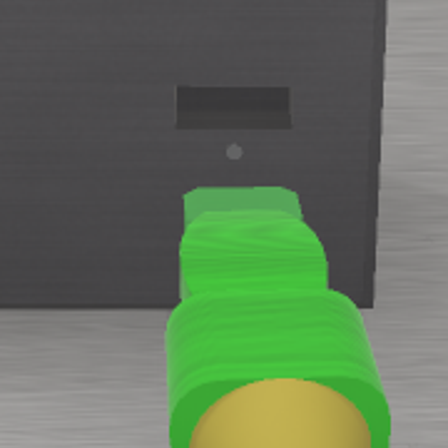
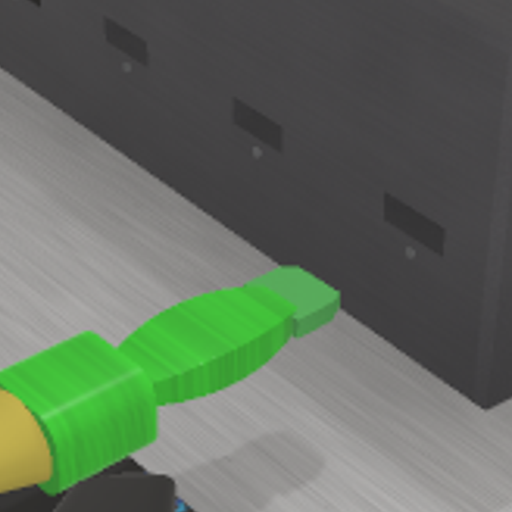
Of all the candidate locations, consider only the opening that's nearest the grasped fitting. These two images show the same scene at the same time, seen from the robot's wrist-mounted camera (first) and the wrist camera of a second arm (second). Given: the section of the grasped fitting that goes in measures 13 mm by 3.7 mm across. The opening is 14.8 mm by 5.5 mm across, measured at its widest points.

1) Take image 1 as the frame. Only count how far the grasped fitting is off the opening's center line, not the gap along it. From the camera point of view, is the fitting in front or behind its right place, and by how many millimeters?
Behind, 4 mm
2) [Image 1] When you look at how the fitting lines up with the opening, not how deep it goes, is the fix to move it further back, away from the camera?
No
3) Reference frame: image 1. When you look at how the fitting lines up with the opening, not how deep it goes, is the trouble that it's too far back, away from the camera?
Yes
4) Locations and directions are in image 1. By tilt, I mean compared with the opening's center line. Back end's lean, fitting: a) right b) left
a
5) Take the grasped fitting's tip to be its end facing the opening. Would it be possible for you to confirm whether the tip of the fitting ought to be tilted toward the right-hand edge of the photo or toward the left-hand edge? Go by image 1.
It ought to be tilted toward the right-hand edge.
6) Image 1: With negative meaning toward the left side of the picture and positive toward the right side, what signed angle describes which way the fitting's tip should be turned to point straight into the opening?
+3°
